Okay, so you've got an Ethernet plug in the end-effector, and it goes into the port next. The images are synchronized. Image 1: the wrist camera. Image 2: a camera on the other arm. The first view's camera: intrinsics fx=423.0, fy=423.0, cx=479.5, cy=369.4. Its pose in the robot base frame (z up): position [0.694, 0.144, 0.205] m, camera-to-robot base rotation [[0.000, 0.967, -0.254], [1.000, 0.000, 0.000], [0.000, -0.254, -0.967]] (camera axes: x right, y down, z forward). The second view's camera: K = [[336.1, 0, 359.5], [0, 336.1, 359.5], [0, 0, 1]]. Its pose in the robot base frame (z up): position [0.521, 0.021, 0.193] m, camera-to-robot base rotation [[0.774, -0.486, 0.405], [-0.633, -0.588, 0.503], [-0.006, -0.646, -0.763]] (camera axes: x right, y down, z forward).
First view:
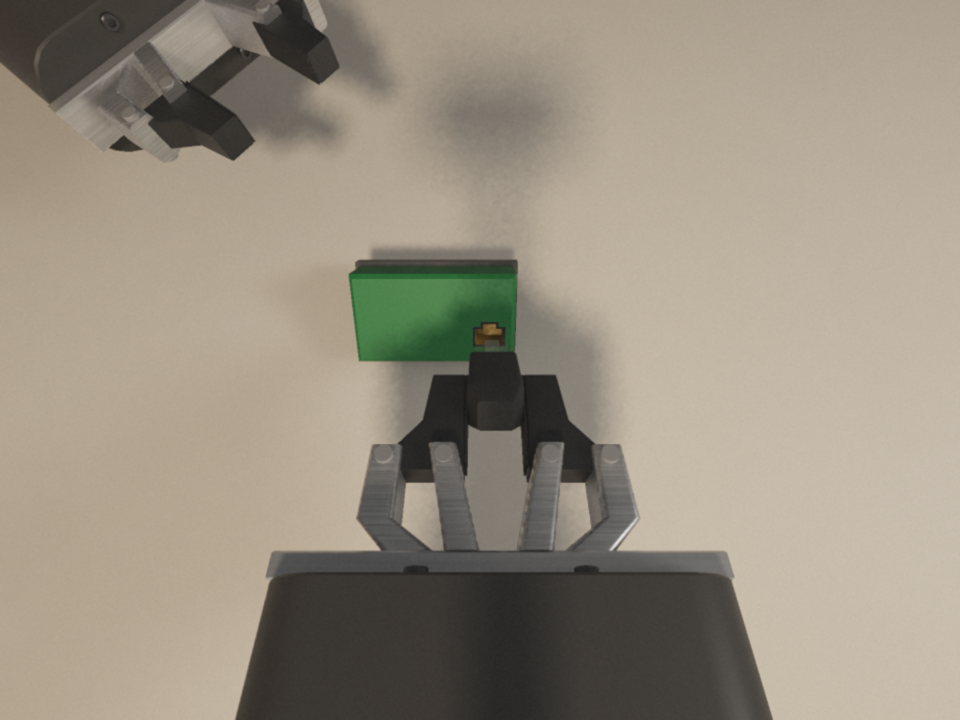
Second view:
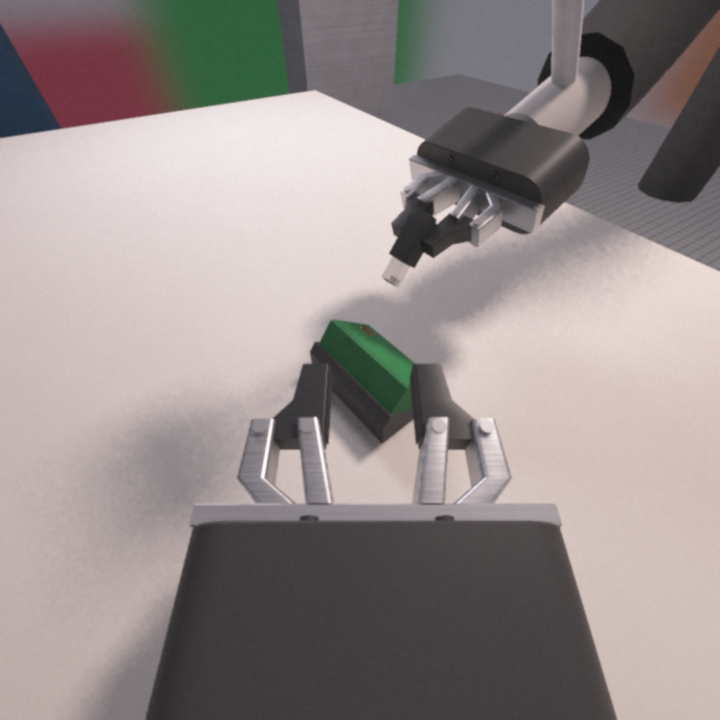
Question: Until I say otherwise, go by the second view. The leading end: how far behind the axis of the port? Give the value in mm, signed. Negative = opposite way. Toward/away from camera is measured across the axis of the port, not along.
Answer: -4.8

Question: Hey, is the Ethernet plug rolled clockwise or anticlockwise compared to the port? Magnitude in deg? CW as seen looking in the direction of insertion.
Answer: 0°

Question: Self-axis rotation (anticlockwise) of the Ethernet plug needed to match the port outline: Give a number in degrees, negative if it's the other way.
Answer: 0

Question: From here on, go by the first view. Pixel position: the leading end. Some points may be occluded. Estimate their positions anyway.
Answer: [491, 353]

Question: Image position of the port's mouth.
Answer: [489, 336]

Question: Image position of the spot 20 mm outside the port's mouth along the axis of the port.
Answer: [490, 352]

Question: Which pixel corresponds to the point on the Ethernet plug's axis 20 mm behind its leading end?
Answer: [493, 376]

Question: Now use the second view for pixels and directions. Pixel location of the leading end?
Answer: [389, 282]

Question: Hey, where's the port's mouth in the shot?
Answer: [368, 330]

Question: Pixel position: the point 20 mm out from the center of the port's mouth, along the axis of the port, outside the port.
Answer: [382, 305]

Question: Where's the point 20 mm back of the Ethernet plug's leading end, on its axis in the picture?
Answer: [405, 253]

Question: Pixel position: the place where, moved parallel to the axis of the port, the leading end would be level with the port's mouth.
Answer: [363, 329]

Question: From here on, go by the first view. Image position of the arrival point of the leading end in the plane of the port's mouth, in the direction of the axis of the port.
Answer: [489, 324]
